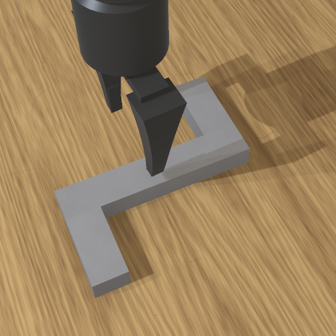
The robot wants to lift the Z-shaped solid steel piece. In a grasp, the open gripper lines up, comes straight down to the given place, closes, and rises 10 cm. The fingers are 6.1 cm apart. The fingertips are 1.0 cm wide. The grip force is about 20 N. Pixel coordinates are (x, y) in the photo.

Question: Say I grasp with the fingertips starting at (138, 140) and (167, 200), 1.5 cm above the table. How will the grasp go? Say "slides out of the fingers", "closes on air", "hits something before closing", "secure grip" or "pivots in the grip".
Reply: secure grip
